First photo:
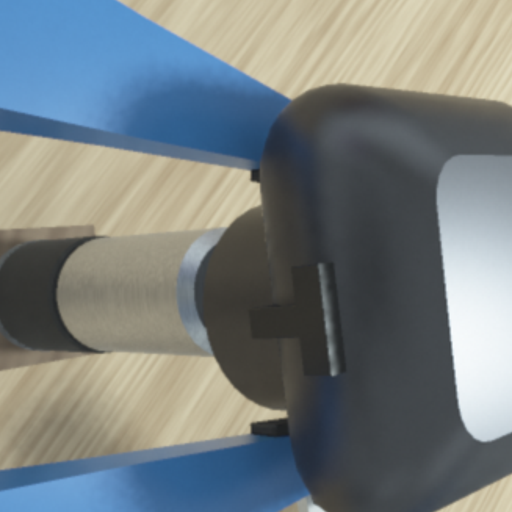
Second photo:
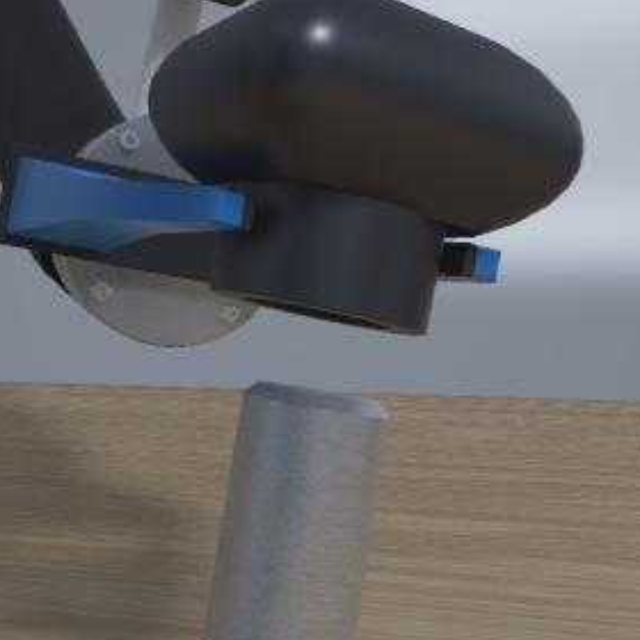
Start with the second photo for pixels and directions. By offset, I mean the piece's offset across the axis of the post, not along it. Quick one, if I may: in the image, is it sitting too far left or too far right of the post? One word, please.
left

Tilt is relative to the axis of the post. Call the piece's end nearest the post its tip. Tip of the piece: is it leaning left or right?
Left.

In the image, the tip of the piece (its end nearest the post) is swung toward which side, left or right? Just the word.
left

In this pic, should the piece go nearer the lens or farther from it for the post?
Farther
